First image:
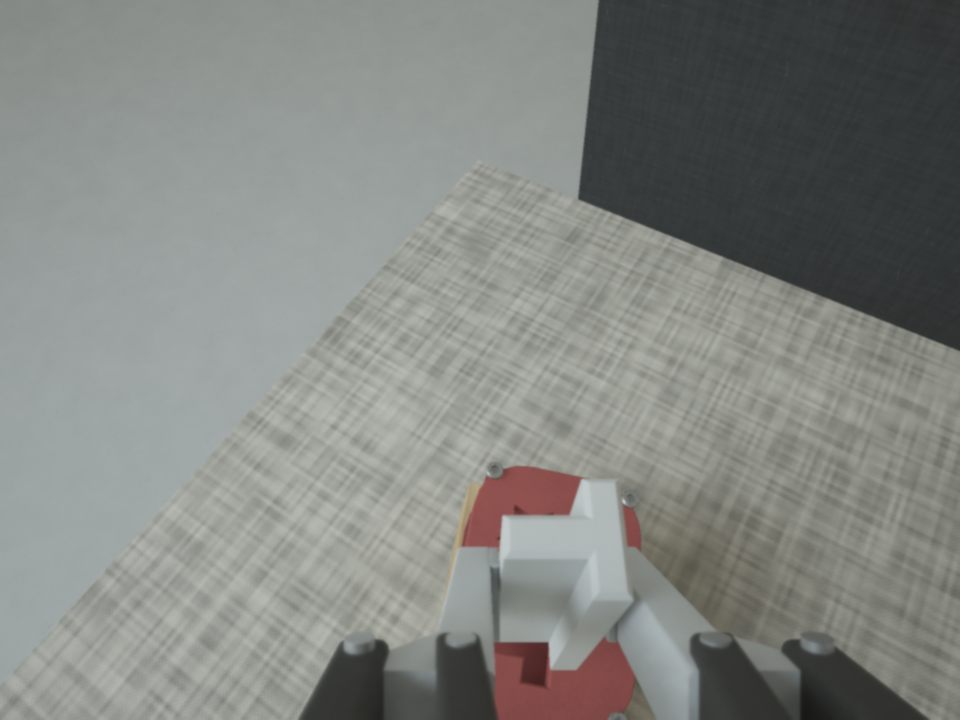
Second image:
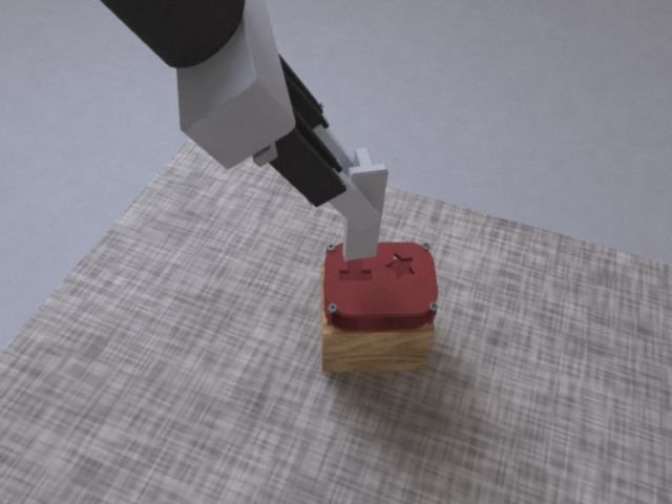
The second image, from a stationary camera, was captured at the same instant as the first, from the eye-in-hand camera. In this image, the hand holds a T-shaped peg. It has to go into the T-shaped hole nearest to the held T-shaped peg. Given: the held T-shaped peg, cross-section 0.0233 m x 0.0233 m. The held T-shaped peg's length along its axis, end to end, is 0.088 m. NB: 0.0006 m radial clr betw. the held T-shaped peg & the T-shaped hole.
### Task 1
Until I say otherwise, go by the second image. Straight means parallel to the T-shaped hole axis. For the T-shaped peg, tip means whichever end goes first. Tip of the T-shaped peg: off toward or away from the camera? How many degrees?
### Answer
Toward, 7°
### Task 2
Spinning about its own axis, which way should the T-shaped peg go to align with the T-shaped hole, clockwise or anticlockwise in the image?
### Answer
It should go clockwise.
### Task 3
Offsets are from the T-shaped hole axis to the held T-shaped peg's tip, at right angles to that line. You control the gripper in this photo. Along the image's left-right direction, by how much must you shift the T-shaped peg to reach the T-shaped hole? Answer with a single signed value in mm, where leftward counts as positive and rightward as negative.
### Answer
-1 mm
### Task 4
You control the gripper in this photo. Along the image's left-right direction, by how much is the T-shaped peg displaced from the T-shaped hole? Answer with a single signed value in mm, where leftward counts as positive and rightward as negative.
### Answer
+1 mm
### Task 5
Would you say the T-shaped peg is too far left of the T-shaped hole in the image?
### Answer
Yes
